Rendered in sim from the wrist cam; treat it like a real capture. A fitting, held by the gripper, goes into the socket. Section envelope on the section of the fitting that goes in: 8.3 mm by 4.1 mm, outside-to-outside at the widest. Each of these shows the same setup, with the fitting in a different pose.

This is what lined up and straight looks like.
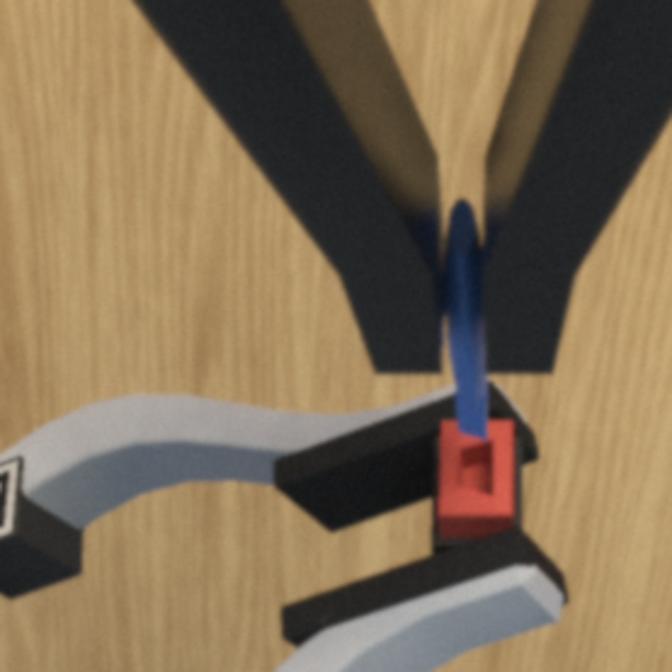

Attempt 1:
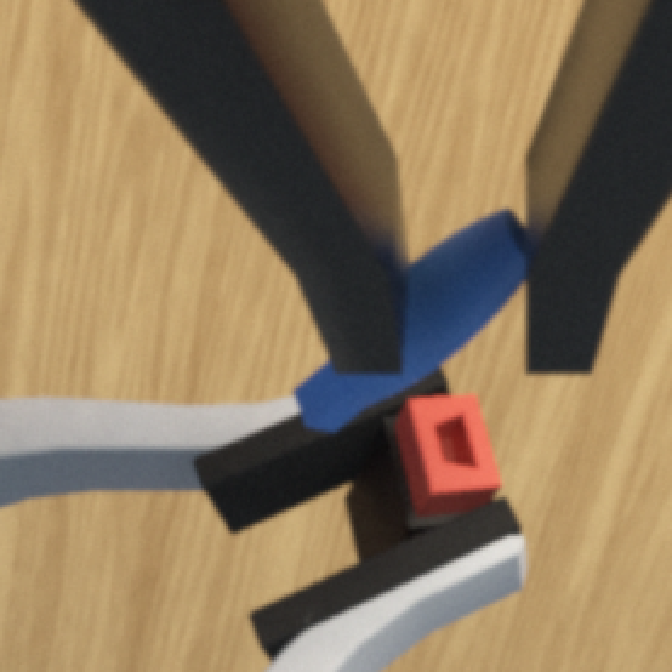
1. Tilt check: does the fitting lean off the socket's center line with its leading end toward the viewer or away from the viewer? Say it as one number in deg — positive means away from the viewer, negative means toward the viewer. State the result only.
-10
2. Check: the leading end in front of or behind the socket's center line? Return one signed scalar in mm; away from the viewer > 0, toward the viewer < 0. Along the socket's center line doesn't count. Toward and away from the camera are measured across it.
-12
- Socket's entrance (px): (455, 441)
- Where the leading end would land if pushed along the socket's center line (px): (296, 444)

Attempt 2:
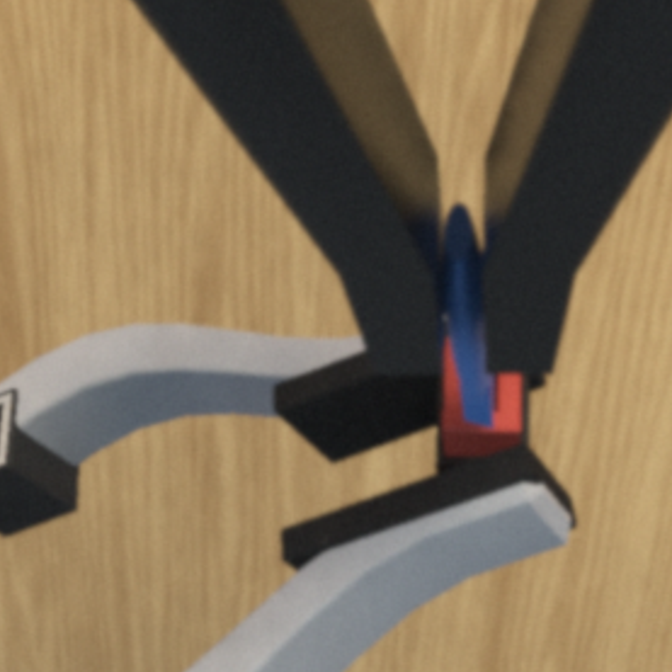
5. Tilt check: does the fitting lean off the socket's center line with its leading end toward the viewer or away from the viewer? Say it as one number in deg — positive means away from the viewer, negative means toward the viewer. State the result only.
4
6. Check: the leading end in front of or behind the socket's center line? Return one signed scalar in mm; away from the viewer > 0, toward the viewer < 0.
-6
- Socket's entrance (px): (482, 382)
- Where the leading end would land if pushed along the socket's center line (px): (480, 416)

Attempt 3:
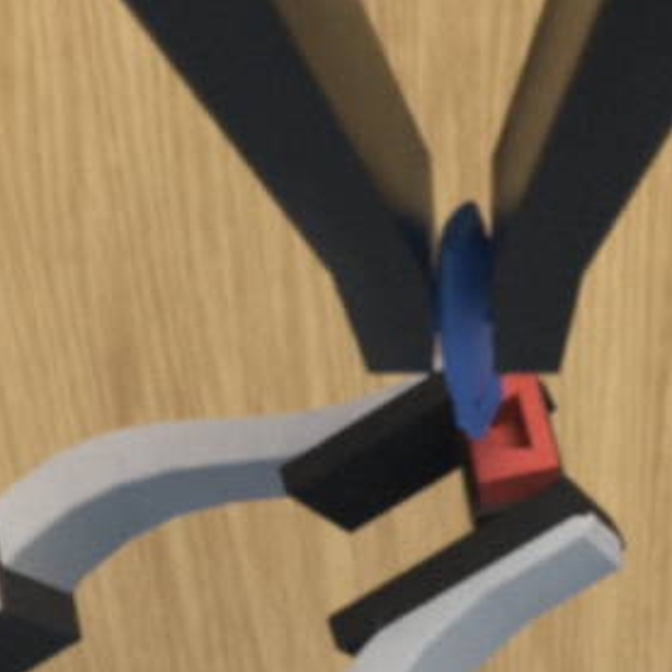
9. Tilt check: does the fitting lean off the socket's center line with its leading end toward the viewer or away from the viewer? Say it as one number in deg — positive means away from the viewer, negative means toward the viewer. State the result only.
0
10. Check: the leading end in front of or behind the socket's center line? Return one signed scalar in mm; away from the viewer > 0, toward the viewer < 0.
1
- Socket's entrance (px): (507, 423)
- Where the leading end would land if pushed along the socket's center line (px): (479, 417)

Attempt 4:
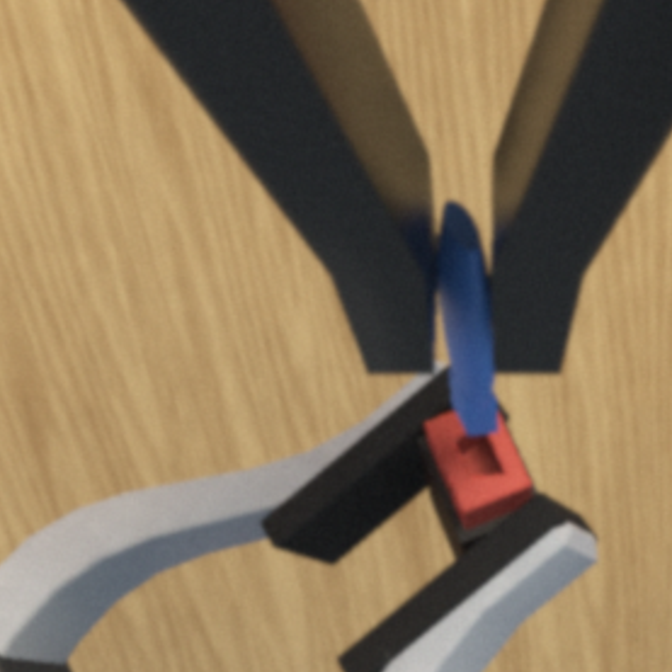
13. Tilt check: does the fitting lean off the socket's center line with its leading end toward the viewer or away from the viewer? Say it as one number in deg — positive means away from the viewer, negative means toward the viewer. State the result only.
-5
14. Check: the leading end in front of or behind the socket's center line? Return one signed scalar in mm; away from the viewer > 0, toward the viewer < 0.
0
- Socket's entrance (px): (477, 452)
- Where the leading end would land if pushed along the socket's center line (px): (477, 452)

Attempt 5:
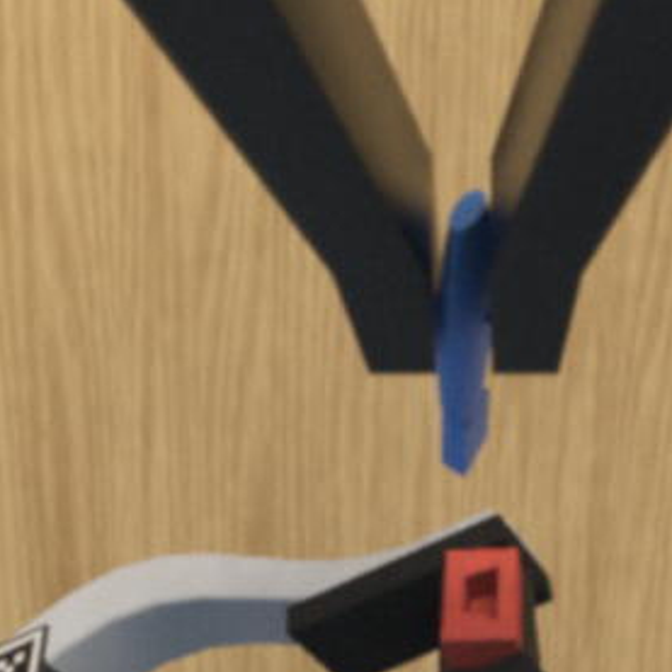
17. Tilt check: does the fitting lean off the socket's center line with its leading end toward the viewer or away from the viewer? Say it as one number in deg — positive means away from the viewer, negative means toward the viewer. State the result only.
1
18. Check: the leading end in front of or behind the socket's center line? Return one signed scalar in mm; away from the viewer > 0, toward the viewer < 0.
4
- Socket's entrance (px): (480, 592)
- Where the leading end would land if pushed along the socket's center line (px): (481, 568)

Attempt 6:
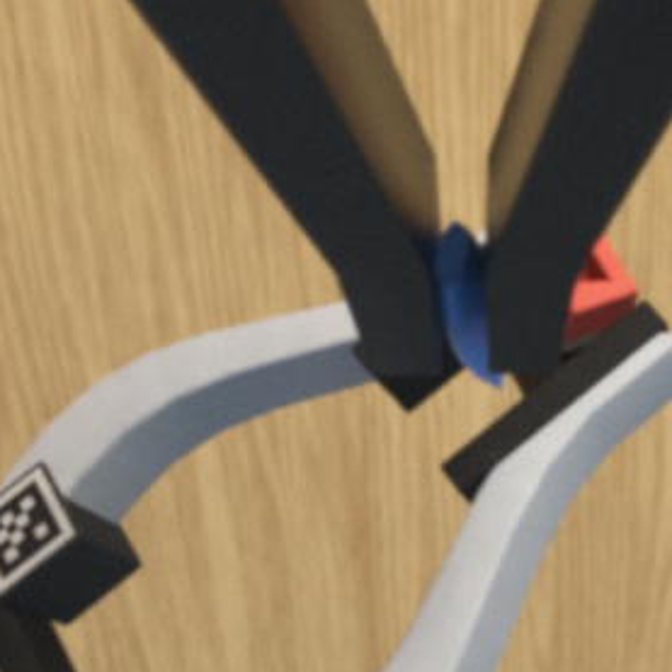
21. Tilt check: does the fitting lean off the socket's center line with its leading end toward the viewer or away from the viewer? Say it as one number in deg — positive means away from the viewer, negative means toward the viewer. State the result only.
18
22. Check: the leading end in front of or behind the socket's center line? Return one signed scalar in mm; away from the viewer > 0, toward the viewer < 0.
-22
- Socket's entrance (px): (583, 262)
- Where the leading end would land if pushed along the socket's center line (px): (491, 365)

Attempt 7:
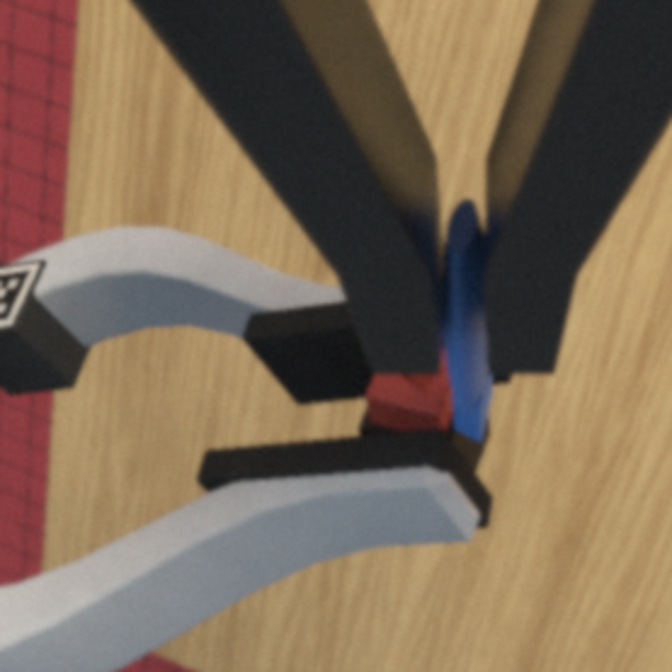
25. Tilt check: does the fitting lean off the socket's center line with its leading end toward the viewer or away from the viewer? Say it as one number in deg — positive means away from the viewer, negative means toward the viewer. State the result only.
0
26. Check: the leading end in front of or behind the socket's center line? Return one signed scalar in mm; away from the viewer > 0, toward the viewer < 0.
-10
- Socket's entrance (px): (420, 359)
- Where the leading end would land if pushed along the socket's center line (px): (473, 416)
